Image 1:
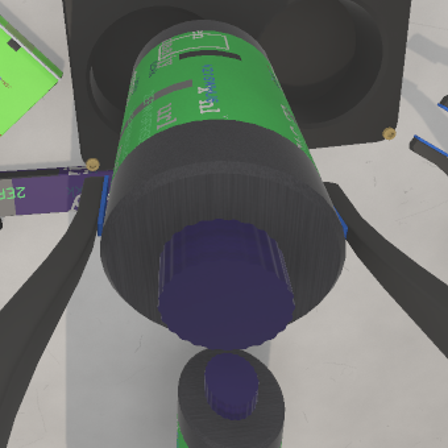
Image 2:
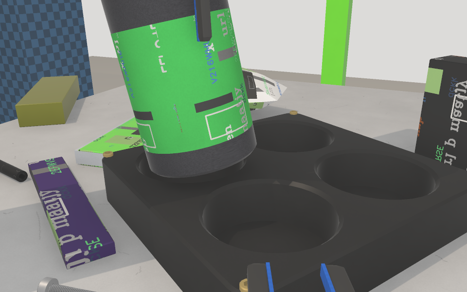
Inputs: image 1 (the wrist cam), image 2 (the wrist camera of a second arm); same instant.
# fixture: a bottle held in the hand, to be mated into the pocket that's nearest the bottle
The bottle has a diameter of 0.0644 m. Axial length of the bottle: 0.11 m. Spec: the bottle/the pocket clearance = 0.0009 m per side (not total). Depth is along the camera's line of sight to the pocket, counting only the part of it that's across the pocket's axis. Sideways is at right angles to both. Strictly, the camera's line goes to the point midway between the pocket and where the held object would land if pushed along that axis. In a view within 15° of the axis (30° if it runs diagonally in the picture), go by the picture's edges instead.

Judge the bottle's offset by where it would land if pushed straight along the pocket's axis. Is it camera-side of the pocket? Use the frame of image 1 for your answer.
No.
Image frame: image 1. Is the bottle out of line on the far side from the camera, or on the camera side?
On the far side from the camera, 7.7 mm.
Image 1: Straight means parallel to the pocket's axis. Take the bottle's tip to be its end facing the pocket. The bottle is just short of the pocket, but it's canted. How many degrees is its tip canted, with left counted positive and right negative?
-11°
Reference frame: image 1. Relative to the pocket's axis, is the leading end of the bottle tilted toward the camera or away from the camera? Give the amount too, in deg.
4° toward
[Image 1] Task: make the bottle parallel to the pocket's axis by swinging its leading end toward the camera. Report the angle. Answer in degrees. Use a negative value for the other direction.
-4
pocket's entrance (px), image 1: (159, 78)
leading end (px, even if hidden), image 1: (201, 83)
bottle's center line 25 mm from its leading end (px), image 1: (204, 112)
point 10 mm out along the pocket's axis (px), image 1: (162, 85)
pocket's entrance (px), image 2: (191, 158)
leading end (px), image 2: (204, 156)
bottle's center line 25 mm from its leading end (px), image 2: (194, 116)
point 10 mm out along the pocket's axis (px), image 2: (191, 143)
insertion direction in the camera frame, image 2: [0.01, 0.93, 0.36]
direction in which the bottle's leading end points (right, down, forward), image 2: [0.21, 0.93, 0.30]
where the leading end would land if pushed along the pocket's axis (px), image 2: (204, 168)
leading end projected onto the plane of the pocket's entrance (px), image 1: (197, 77)
